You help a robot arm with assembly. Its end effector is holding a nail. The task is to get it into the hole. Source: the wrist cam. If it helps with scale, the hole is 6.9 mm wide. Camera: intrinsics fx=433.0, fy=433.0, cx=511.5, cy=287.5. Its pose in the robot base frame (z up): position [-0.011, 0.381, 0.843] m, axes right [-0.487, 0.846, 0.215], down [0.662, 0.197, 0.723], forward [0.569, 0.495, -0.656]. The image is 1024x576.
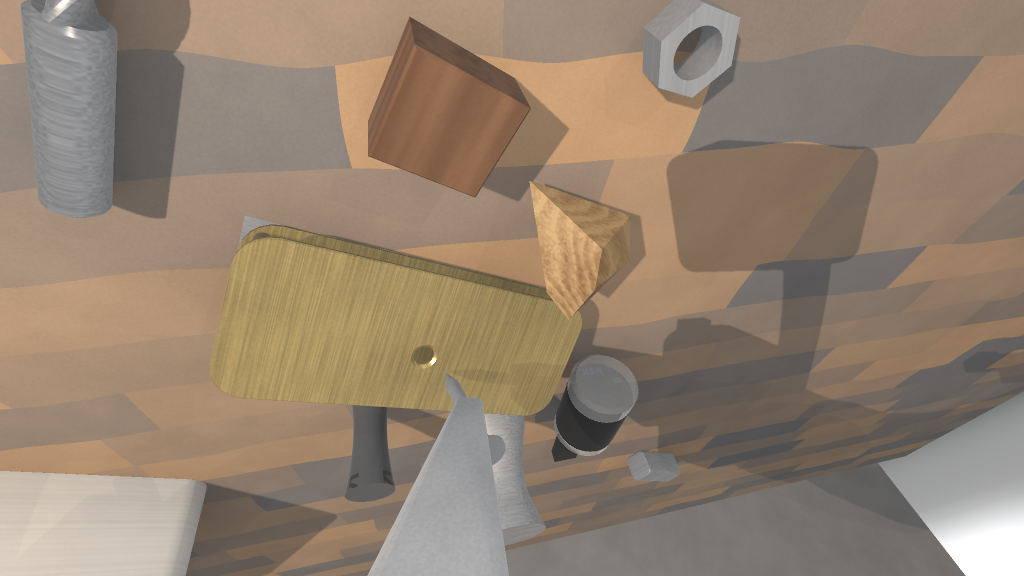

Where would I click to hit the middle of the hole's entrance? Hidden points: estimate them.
(424, 356)
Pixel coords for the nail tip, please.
(446, 374)
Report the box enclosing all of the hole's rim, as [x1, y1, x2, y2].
[414, 347, 434, 365]
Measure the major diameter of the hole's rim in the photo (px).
21 px
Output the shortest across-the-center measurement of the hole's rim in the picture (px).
17 px
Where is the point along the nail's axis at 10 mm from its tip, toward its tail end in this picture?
(455, 390)
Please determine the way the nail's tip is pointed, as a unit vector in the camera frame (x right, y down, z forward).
[-0.41, -0.36, 0.84]
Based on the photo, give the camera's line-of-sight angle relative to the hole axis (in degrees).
33 degrees
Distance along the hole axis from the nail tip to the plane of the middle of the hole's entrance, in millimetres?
2 mm
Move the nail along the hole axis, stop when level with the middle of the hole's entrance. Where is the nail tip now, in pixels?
(444, 370)
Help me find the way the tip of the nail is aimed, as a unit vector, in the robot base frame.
[0.44, 0.00, -0.90]
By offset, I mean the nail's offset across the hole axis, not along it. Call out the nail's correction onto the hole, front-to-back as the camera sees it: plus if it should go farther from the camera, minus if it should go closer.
-9 mm
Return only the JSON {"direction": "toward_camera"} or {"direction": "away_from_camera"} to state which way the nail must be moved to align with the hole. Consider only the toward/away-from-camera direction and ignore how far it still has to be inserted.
{"direction": "toward_camera"}
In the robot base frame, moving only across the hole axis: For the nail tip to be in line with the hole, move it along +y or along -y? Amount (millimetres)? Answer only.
-y, 9 mm
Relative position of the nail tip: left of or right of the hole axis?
Right
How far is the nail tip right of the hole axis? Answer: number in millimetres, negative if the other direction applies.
4
